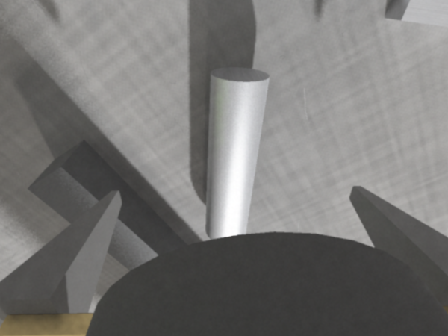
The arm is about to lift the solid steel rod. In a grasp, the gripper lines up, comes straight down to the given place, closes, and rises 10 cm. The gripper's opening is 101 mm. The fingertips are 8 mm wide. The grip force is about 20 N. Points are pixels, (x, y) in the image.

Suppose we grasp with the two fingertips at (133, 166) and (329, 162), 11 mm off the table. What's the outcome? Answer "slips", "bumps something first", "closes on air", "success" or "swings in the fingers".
success
